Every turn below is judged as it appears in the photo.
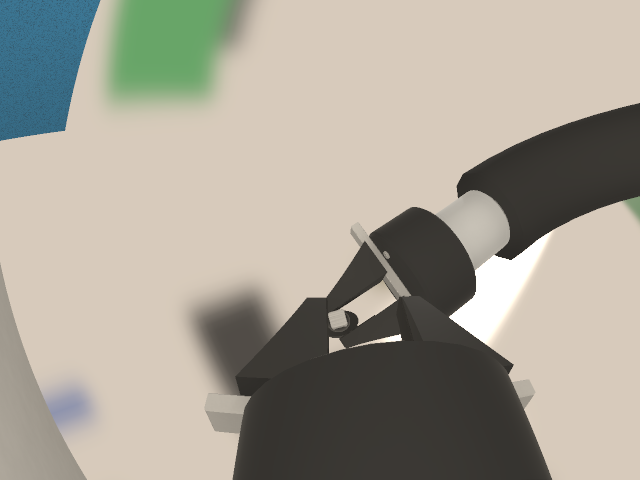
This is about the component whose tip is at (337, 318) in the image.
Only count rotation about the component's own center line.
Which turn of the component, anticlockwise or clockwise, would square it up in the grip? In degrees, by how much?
Anticlockwise, 18°
